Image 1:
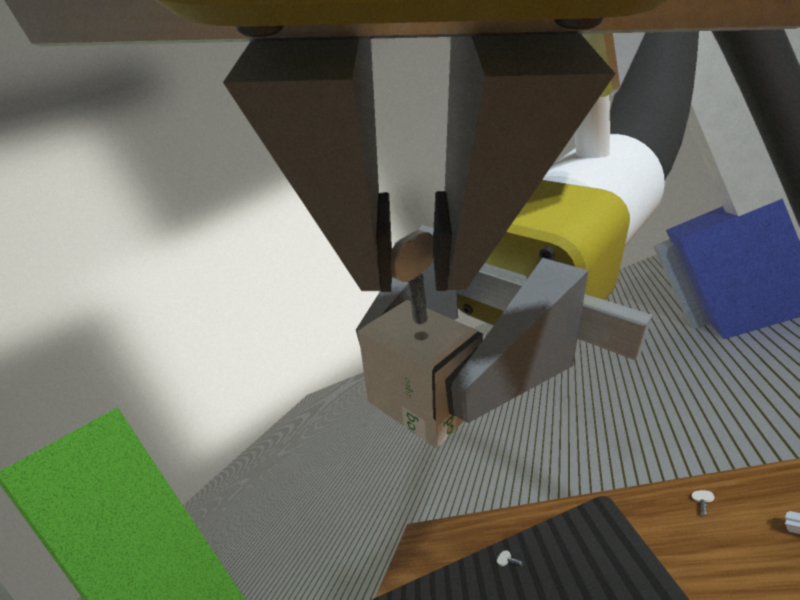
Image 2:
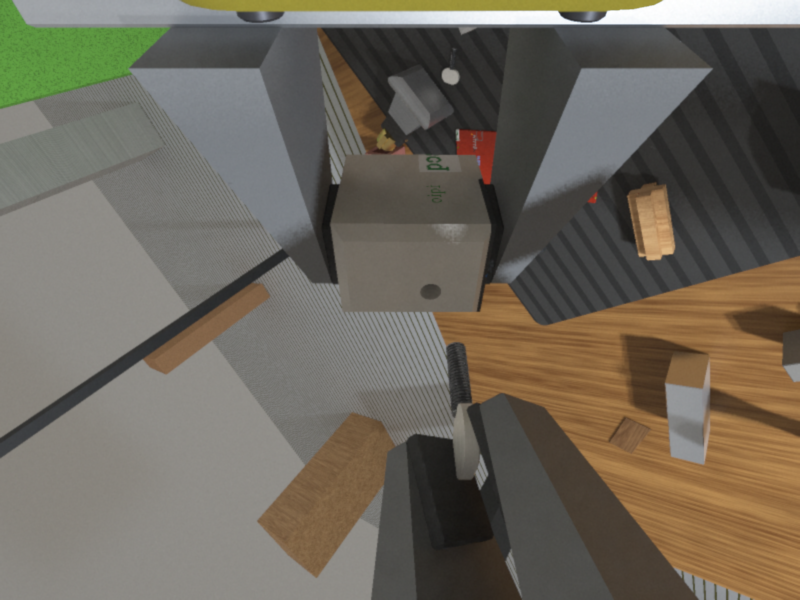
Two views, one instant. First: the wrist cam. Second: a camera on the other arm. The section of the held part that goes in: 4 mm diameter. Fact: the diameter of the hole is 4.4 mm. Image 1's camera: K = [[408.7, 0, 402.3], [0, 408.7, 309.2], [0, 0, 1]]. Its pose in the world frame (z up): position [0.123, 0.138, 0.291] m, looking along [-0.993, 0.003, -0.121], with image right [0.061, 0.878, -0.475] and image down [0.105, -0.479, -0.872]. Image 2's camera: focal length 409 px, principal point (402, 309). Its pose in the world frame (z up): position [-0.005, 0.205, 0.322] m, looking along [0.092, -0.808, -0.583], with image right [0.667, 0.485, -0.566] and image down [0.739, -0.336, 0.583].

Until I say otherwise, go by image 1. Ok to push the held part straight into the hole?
No. Tilt the held part's back end 3° right and 4° away from the camera, pivoting on its tip. Move the held part 7.2 mm away from the camera. Then guide it straight in.
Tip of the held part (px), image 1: (420, 320)
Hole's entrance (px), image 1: (421, 335)
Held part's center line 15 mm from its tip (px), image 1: (414, 272)
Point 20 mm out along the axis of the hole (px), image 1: (418, 275)
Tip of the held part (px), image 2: (455, 347)
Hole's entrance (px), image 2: (430, 291)
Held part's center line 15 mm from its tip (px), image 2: (463, 417)
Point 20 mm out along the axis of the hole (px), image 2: (436, 368)
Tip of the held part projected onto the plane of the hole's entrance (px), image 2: (451, 310)
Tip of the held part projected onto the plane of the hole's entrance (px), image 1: (421, 351)

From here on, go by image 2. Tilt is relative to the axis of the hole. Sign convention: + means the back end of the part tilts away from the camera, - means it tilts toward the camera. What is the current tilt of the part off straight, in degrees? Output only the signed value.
+5

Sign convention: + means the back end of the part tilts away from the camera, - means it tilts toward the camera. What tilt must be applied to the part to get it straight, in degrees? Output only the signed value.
-5
